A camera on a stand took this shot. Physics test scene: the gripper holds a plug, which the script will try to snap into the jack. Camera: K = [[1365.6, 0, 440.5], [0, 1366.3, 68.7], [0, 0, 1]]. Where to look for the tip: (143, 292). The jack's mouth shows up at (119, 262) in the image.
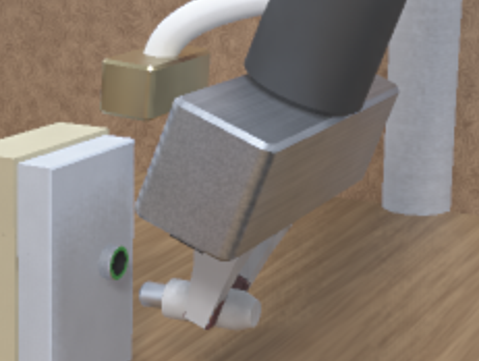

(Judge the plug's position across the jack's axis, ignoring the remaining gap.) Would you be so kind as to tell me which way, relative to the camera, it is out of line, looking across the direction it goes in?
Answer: Away from the camera

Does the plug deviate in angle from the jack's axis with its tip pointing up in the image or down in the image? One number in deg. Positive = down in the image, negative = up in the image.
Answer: -0.8

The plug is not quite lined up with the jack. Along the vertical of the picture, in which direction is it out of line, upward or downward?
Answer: Downward

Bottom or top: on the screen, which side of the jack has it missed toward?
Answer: bottom

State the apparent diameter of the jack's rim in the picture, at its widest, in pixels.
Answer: 26

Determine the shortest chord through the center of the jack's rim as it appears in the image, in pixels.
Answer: 13

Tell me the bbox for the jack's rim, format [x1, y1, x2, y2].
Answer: [112, 250, 126, 275]

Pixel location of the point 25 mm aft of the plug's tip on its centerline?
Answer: (193, 302)

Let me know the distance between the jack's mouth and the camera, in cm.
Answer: 64.3 cm

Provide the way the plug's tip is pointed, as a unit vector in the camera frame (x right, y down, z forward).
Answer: [-0.95, -0.12, 0.28]

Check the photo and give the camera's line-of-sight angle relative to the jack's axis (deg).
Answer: 59.6

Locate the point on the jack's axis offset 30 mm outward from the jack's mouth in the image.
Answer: (177, 272)

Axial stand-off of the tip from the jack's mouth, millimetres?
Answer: 13 mm

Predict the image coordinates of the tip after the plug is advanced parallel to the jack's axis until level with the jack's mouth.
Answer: (118, 288)

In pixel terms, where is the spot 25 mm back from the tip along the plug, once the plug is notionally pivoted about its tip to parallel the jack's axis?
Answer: (192, 301)
